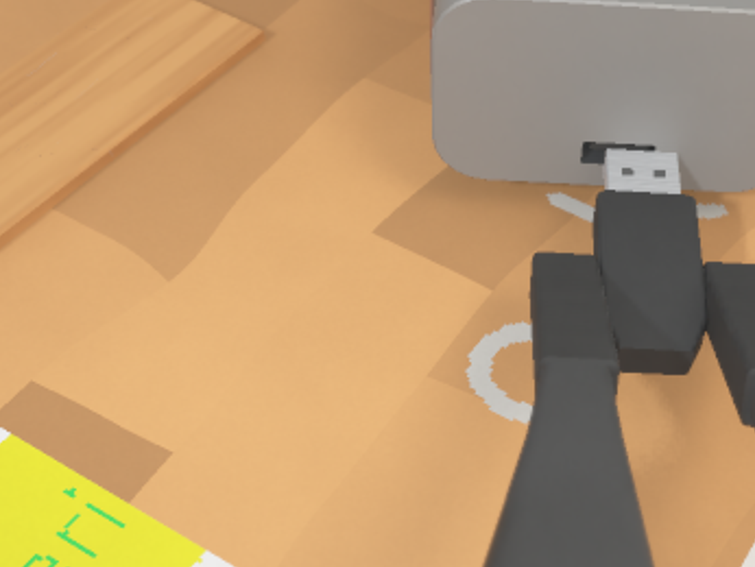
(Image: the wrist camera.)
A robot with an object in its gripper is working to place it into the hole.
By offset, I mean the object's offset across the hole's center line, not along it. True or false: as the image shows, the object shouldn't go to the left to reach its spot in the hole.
False

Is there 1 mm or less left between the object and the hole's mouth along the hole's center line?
yes

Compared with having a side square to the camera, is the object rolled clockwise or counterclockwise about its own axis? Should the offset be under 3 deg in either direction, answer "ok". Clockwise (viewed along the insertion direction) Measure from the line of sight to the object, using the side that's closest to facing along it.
clockwise

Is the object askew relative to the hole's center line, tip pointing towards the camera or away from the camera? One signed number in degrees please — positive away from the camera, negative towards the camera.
0.0
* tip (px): (640, 160)
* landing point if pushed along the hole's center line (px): (640, 159)
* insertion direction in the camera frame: [0.00, -0.77, 0.64]
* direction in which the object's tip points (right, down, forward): [0.00, -0.77, 0.64]
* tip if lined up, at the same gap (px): (617, 155)
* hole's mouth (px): (617, 154)
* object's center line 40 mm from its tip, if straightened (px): (652, 341)

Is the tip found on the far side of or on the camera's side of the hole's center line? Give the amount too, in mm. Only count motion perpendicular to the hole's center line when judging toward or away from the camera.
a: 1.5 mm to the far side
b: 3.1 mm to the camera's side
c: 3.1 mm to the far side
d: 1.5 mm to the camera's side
a

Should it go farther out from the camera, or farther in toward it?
Farther in toward the camera, 1.5 mm.
